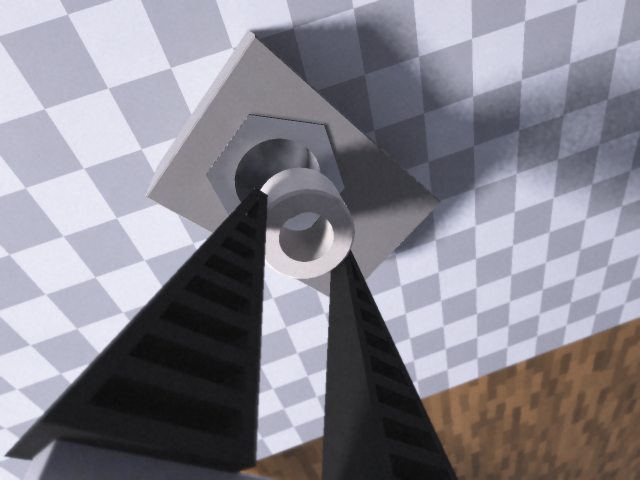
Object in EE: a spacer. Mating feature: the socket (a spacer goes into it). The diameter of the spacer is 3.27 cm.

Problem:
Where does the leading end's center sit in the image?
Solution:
[298, 209]

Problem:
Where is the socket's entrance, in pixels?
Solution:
[278, 181]

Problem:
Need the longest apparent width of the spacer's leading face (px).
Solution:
85 px

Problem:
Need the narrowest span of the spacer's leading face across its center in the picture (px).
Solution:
78 px

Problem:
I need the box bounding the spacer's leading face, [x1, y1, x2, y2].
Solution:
[255, 167, 340, 247]

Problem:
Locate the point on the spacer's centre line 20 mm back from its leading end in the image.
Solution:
[304, 232]

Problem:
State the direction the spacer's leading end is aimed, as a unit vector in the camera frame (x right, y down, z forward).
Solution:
[-0.14, -0.46, 0.88]

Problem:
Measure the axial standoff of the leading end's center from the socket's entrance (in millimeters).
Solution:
14.0 mm

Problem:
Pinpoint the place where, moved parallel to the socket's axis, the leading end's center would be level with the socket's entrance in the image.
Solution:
[292, 194]

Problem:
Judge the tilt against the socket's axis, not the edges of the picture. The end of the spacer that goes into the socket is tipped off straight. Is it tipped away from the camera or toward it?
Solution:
away

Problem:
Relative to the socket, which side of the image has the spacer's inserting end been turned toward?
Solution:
Right

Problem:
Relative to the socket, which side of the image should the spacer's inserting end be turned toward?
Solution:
Left

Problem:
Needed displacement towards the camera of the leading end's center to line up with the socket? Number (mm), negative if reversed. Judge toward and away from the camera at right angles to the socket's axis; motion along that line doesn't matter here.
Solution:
7.4

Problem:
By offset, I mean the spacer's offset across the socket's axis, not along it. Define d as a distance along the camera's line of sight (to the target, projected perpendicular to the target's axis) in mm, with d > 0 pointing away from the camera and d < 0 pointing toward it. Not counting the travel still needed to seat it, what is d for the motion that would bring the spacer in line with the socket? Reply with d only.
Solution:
-7.4
